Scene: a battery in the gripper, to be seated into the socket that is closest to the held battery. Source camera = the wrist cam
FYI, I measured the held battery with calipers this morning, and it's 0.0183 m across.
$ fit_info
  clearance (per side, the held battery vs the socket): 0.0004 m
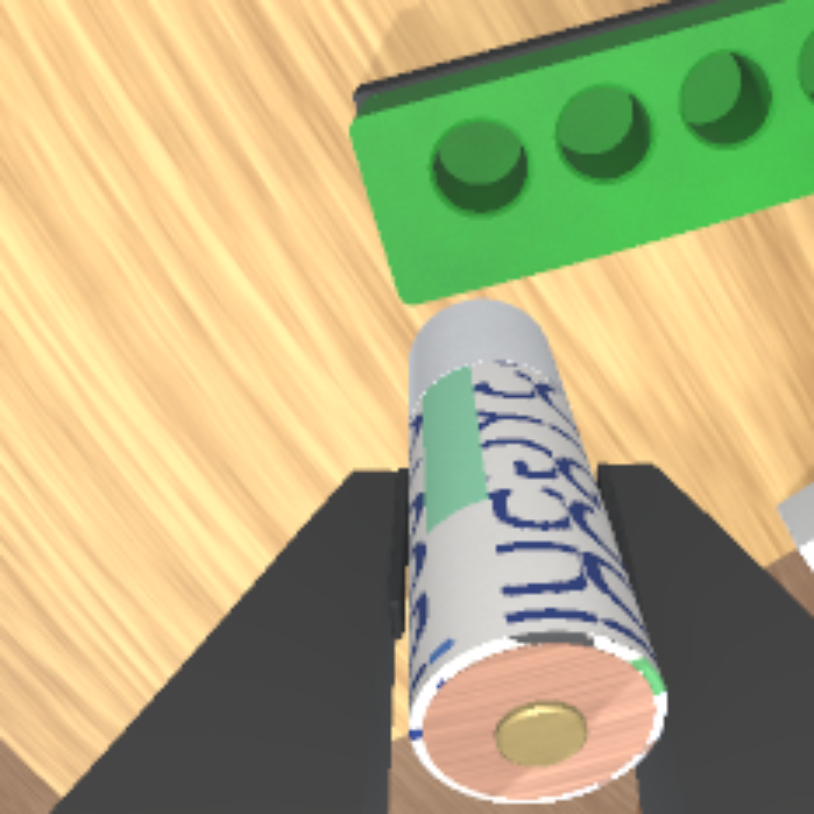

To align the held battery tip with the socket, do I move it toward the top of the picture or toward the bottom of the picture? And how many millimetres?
up, 8 mm
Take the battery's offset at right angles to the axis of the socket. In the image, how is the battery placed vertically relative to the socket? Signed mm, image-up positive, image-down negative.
-8 mm
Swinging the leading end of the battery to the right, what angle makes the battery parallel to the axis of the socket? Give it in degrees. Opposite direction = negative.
3
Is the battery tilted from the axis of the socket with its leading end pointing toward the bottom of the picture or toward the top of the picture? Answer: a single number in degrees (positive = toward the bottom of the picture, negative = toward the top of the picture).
0
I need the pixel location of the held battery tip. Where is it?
(480, 364)
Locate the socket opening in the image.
(481, 168)
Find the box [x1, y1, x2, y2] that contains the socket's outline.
[434, 122, 528, 213]
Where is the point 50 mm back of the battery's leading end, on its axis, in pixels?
(519, 605)
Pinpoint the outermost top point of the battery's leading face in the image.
(480, 298)
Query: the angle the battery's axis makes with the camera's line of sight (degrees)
25°
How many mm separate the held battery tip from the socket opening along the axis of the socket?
Can't tell exactly from nearly end-on: roughly 59 to 80 mm. A look from the side would help.
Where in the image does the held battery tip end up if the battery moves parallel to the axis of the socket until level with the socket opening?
(474, 204)
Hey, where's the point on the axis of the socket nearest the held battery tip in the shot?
(491, 309)
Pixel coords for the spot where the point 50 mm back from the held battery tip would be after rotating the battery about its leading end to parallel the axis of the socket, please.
(488, 606)
